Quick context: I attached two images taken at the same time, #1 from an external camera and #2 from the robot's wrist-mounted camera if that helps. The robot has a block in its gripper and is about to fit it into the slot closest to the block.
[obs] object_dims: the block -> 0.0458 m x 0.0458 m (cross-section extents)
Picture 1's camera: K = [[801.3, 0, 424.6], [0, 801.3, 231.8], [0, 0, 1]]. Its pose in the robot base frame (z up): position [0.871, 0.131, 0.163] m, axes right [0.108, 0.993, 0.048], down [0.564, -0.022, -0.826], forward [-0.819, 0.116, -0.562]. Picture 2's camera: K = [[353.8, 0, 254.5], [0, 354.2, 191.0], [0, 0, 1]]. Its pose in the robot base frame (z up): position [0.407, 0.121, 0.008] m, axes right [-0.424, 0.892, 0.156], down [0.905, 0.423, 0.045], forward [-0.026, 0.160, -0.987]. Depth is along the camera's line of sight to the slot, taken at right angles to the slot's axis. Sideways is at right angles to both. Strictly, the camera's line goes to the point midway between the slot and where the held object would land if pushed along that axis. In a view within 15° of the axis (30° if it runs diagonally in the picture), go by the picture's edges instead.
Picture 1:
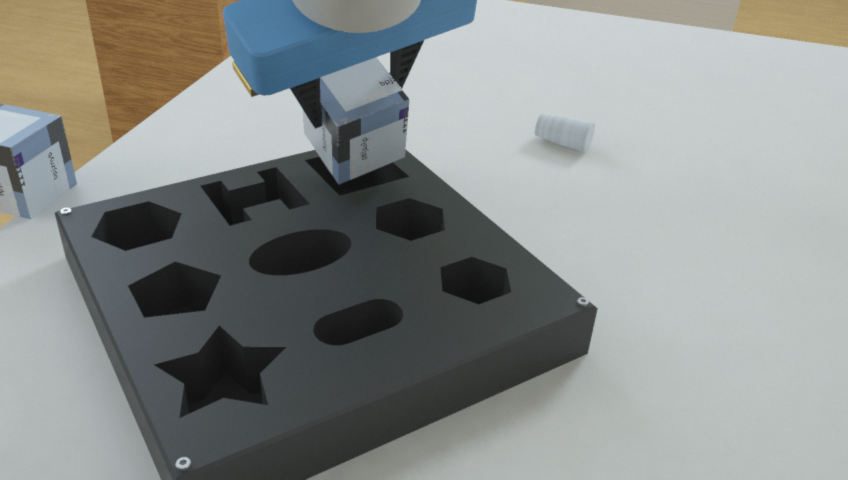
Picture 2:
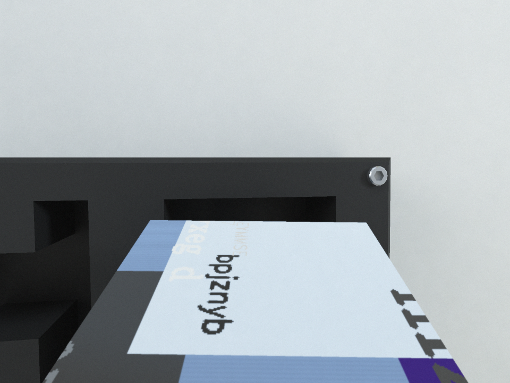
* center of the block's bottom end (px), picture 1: [354, 145]
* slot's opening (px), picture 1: [356, 168]
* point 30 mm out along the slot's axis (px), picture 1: [356, 125]
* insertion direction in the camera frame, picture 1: [-0.05, 0.83, 0.56]
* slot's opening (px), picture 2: [253, 283]
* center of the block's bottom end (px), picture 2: [257, 308]
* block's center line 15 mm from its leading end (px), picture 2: [256, 359]
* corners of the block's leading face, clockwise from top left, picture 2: [150, 219], [365, 222], [344, 382], [168, 379]
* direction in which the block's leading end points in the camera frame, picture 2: [0.01, -0.36, 0.93]
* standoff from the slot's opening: 17.1 mm
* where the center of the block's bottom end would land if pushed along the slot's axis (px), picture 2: [247, 286]
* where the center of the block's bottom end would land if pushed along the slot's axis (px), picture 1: [354, 169]

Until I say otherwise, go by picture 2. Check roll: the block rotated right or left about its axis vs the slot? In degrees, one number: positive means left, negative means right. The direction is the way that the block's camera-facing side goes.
1

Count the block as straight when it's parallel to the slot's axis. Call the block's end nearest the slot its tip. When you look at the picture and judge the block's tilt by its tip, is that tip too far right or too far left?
The tip is too far right.

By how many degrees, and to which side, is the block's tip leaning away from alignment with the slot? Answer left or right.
16 degrees, right

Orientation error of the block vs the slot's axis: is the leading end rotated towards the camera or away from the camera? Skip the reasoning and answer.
towards

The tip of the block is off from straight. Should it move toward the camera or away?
away
